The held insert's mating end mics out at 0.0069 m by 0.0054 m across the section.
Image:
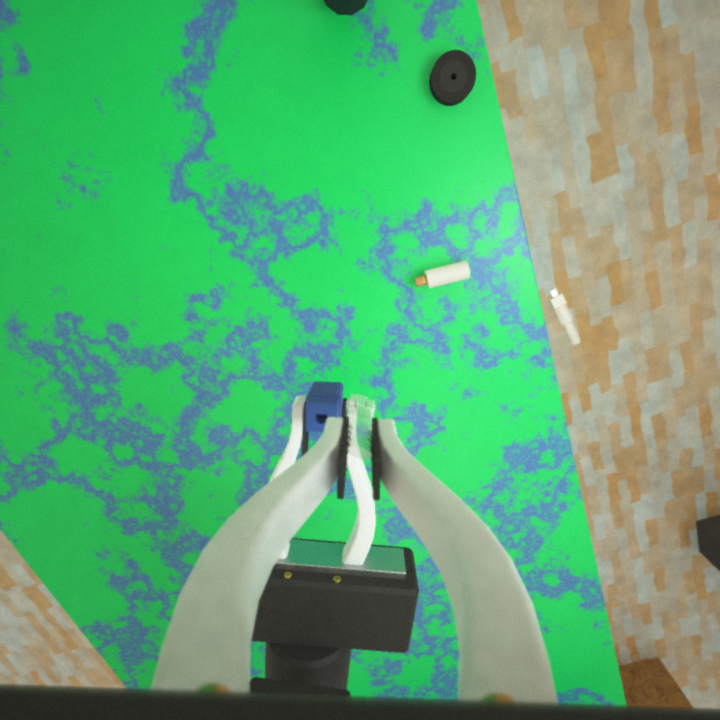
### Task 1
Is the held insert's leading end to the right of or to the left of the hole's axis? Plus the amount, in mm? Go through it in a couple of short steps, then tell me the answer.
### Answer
Tip at [360, 398], hole at [321, 417]
Gap along the axis ≈ 0.2 mm
Pushed straight in, it lands at [360, 398]
Its miss has a component of 35.7 px to the right
Scale that way ≈ 1.78 px/mm
Offset = 35.7 / 1.78 = 20.1 mm
Answer: Right, 20.1 mm
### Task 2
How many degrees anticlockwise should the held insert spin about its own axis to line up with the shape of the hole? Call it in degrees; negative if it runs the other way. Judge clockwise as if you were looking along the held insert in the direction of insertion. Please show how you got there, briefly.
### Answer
Across its tip, its midline runs from [355, 396] to [366, 400]
Matched to the hole, that would run from [354, 398] to [366, 398]
So it's rolled about 16° clockwise
Answer: 16
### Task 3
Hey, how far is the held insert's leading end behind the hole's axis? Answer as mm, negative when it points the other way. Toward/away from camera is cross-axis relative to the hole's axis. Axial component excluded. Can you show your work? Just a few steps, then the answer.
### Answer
Tip at [360, 398], hole at [321, 417]
Gap along the axis ≈ 0.2 mm
Pushed straight in, it lands at [360, 398]
Its miss has a component of 25.9 px toward the viewer
Scale that way ≈ 1.7 px/mm
Offset = 25.9 / 1.7 = 15.2 mm
Answer: -15.2
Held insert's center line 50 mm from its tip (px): [360, 433]
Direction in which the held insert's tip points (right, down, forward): [0.01, -0.21, 0.98]
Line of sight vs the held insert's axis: 18°
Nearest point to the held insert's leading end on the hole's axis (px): [321, 417]
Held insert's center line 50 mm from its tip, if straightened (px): [360, 433]
